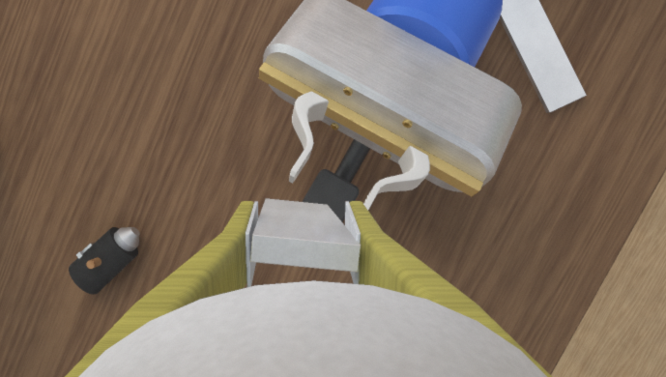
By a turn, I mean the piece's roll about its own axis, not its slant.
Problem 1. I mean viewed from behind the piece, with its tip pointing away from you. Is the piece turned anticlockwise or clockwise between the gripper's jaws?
clockwise
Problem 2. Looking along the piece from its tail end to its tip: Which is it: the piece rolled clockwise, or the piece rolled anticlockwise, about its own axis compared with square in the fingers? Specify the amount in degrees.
clockwise, 6 degrees
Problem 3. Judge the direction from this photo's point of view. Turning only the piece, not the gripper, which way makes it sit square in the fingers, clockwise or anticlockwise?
anticlockwise
